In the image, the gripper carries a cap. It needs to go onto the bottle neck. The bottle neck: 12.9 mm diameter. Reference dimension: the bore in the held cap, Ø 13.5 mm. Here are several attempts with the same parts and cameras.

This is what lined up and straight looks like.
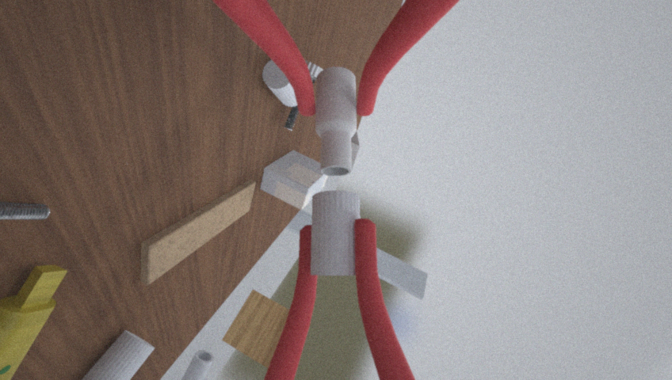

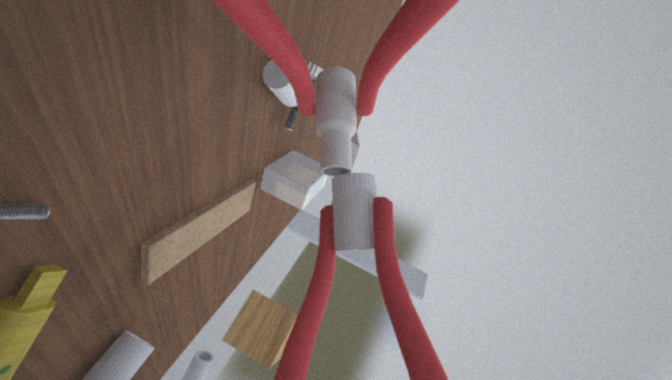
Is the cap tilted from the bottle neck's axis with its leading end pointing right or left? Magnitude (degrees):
Left, 3 degrees

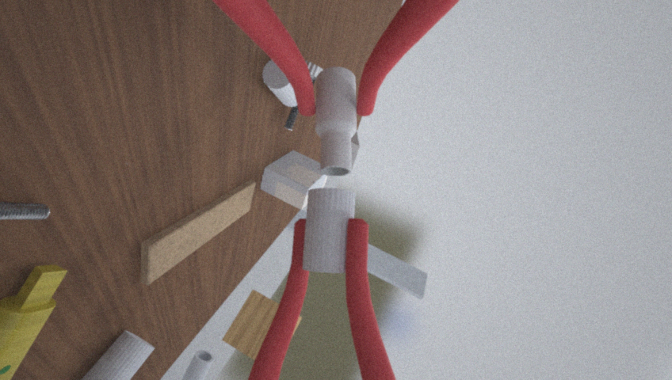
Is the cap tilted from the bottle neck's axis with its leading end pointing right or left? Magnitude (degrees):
Right, 3 degrees

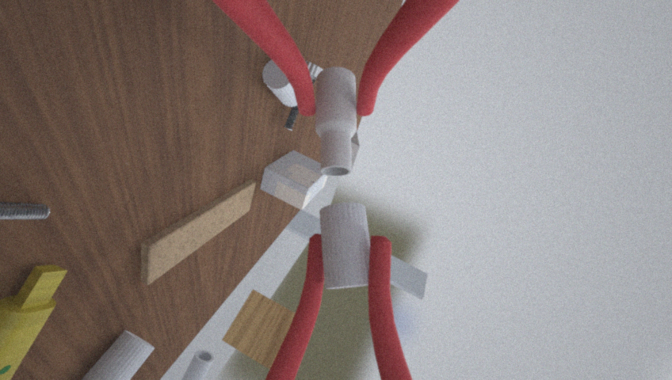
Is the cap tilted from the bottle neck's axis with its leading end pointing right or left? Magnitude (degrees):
Left, 5 degrees

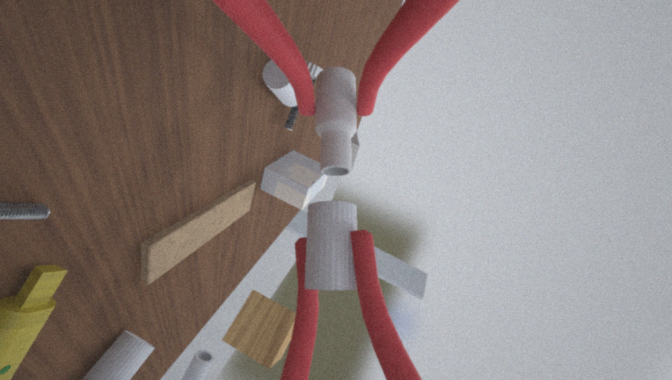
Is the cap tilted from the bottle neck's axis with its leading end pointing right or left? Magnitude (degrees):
Right, 1 degree

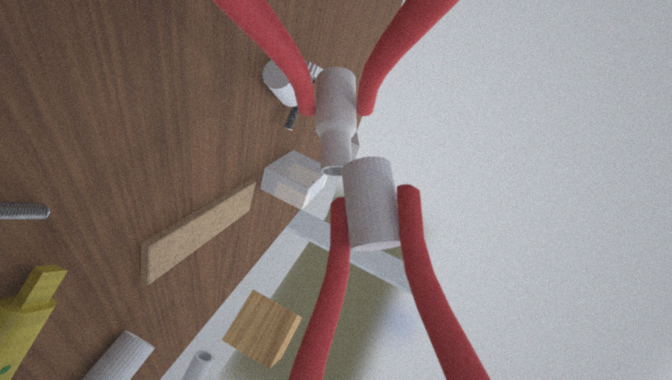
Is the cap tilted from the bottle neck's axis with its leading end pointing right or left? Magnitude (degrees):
Left, 6 degrees

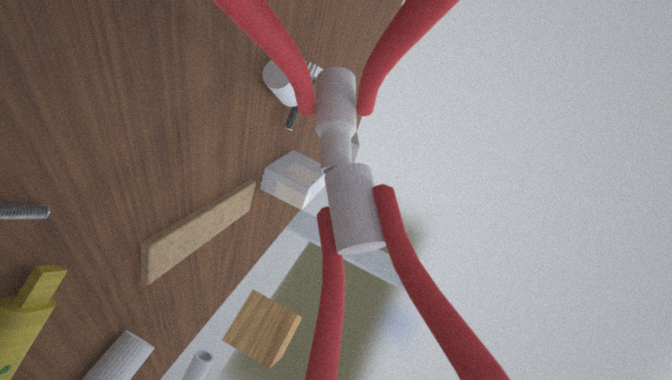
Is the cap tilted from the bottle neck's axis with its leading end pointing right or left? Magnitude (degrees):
Left, 10 degrees

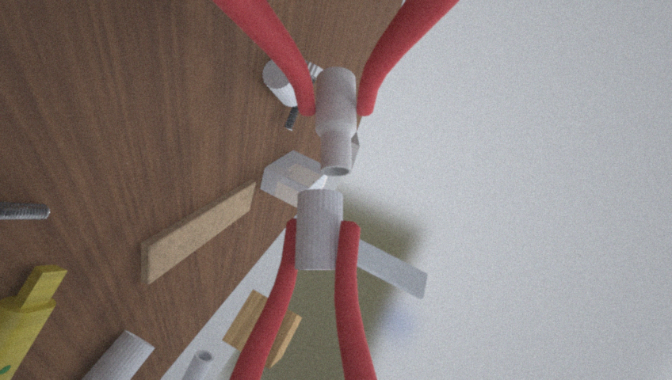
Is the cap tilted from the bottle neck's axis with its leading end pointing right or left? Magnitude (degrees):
0 degrees
